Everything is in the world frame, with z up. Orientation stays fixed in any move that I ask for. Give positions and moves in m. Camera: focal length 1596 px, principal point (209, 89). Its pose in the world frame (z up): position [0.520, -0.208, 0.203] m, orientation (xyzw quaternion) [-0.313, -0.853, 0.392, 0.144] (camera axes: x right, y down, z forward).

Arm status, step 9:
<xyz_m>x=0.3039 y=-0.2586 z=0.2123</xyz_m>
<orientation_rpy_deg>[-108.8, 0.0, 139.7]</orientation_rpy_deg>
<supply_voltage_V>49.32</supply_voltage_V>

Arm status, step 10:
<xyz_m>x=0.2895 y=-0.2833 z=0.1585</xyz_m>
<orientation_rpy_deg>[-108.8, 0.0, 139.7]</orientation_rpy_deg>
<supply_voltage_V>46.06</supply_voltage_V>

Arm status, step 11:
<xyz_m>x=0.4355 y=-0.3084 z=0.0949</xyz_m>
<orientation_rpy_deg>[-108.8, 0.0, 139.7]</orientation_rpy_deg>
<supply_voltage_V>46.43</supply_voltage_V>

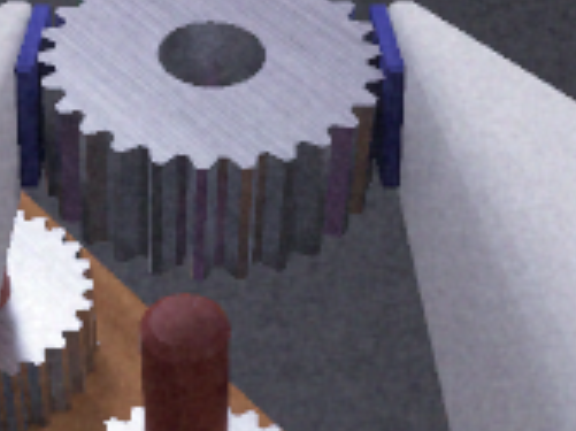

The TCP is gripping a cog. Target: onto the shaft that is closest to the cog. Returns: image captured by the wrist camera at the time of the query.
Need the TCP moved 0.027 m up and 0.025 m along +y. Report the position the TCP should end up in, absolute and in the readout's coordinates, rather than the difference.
x=0.4355 y=-0.2834 z=0.1219
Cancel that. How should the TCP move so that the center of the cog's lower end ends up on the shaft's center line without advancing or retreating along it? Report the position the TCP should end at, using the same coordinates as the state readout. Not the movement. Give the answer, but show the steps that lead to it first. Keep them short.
Now at x=0.4355 y=-0.3084 z=0.0949
Move by x=0.0029 y=-0.0006 z=0.0000
x: 0.4355 + 0.0029 = 0.4384
y: -0.3084 - 0.0006 = -0.3090
z: 0.0949 + 0.0000 = 0.0949
So: x=0.4384 y=-0.3090 z=0.0949
